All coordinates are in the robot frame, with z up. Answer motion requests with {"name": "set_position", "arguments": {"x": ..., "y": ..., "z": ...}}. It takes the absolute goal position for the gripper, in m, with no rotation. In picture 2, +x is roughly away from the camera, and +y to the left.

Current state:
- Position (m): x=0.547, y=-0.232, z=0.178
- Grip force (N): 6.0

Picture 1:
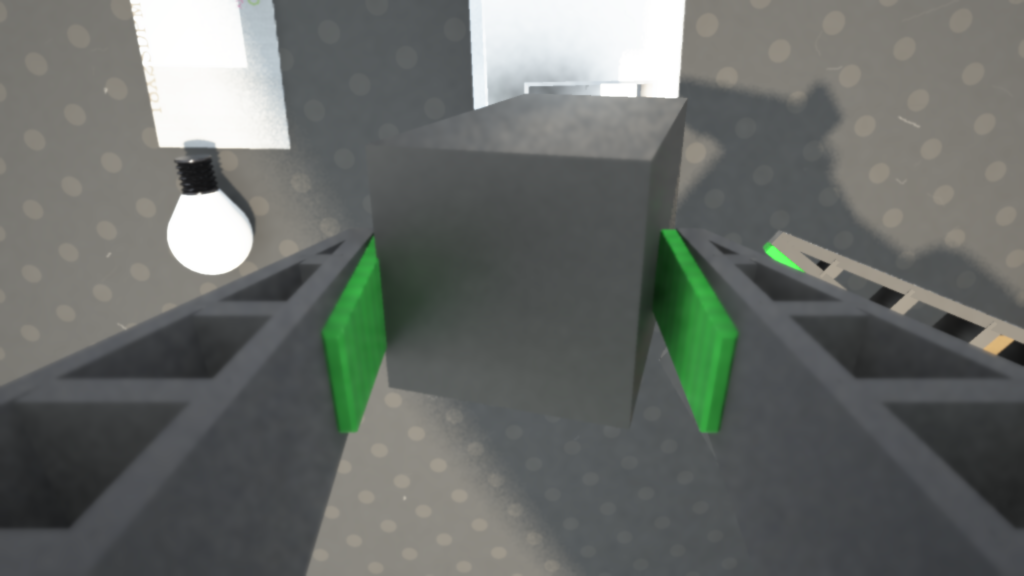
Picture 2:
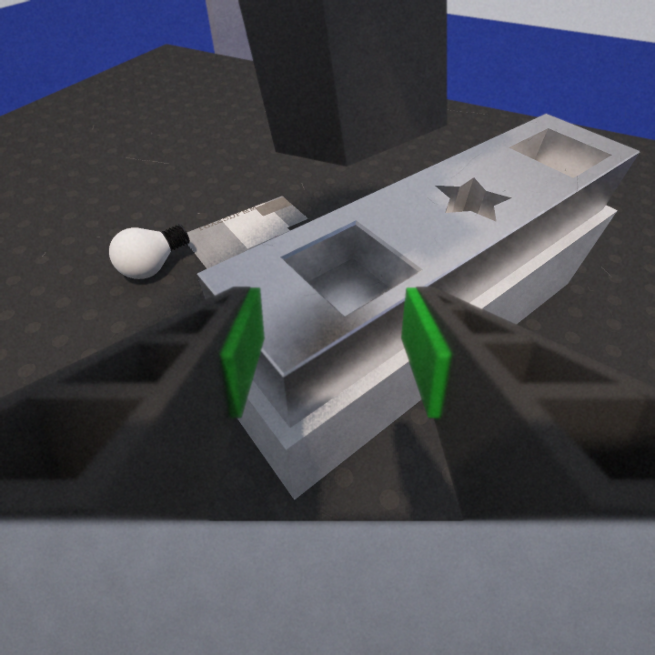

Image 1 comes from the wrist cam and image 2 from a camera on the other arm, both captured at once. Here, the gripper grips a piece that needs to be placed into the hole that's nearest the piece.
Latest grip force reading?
6.0 N
